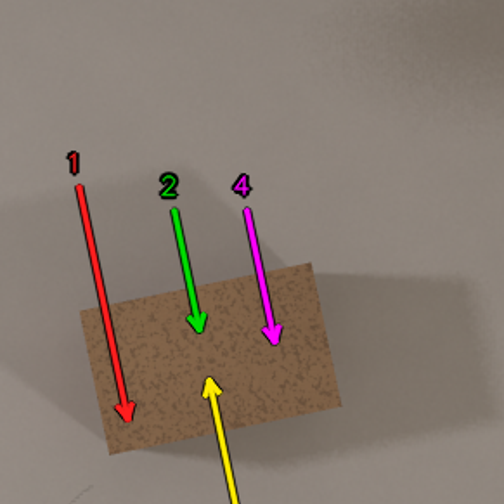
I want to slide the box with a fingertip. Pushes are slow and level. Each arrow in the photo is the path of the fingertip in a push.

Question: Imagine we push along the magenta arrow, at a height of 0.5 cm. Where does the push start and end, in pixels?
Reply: From (246, 210) to (274, 341)

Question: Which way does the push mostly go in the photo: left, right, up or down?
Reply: down

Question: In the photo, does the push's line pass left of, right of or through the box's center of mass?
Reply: Right of it

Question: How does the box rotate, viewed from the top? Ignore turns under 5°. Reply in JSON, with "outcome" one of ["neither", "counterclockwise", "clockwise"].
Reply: {"outcome": "clockwise"}
